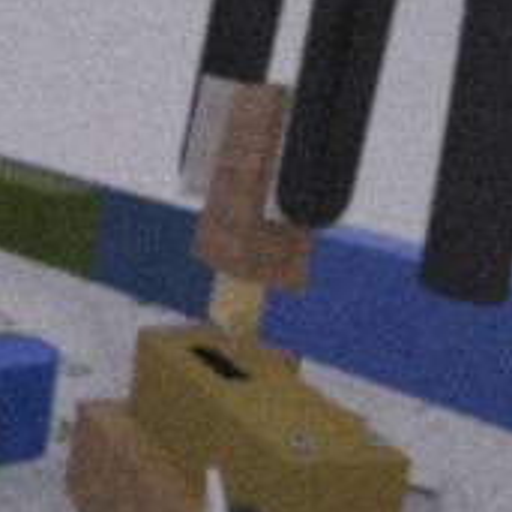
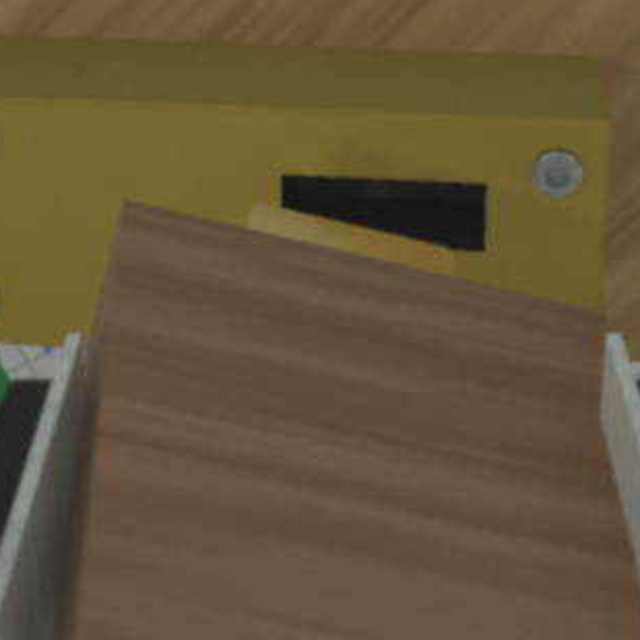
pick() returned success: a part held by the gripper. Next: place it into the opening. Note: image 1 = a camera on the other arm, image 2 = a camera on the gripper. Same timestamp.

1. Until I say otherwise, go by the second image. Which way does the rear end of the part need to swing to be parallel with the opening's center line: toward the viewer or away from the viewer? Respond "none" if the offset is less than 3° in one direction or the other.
toward
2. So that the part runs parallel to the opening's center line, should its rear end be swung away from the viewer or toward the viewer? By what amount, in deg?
toward, 5.6°
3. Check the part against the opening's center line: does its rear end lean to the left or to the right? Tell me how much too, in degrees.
right, 7.1°
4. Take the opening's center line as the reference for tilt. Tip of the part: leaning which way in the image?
Left
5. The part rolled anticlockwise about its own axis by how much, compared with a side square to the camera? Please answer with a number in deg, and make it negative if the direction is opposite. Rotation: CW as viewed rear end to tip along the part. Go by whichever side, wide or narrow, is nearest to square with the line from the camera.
-15.2
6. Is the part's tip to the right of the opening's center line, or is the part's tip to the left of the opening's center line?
left
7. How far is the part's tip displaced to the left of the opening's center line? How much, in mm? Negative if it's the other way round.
3.0
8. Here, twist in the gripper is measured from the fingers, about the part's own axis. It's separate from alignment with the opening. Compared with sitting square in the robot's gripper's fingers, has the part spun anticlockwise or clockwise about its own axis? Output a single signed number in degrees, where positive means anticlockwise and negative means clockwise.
-15.1
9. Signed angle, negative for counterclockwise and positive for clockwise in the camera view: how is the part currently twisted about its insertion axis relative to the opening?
15.1°
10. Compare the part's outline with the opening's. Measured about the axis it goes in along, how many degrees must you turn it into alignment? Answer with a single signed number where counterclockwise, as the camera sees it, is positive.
+15.1 degrees
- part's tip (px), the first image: (230, 326)
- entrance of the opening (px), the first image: (219, 363)
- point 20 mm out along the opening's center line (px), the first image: (232, 283)
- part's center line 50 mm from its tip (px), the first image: (274, 121)
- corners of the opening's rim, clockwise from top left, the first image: (185, 346), (212, 347), (255, 380), (226, 380)
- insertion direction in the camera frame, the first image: [-0.14, 0.98, 0.14]
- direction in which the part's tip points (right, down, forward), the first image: [-0.21, 0.98, 0.00]
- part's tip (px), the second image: (344, 251)
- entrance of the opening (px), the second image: (382, 213)
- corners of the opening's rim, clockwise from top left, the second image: (280, 173), (487, 183), (485, 252), (281, 242)
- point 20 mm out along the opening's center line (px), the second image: (366, 300)
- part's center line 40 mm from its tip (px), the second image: (345, 551)
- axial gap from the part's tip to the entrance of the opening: 10.4 mm
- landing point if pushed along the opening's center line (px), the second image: (354, 208)
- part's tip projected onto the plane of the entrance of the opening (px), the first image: (223, 367)
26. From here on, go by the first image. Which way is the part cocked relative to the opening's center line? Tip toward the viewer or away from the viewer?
toward
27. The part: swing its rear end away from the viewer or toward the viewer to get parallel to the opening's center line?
toward
